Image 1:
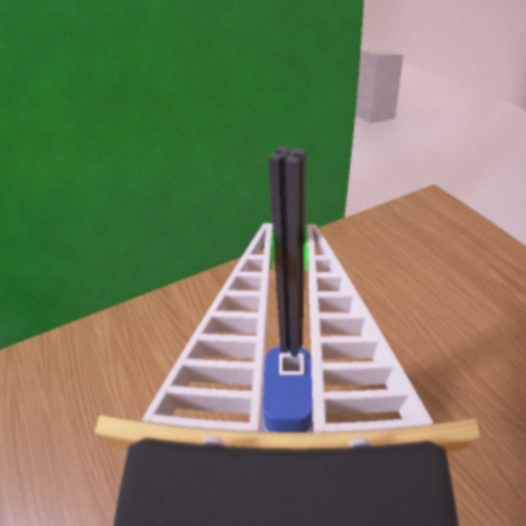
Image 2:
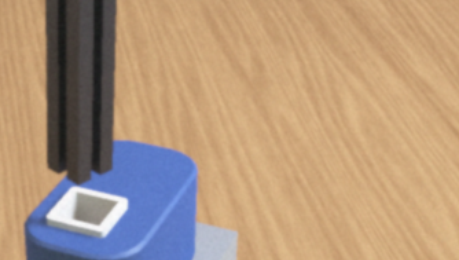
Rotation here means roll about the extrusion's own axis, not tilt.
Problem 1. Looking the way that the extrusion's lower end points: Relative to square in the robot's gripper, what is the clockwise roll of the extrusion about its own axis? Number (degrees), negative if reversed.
+22
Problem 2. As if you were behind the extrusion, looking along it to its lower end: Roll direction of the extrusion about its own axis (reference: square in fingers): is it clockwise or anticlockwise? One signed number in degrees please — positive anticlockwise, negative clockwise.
-22
